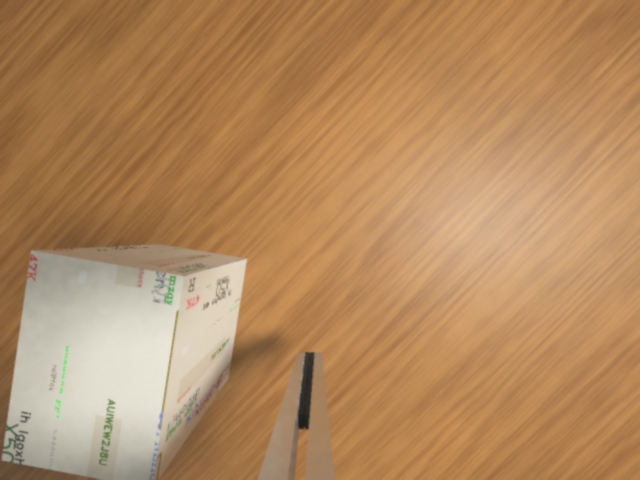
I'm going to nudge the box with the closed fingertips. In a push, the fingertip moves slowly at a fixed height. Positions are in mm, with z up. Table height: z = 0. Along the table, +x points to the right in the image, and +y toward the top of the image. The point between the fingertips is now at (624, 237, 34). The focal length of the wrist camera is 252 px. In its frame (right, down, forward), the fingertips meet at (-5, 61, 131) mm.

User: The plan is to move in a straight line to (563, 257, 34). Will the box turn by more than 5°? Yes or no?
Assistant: Yes

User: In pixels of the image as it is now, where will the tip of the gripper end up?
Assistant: (194, 317)

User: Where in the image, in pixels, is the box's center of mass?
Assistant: (157, 332)
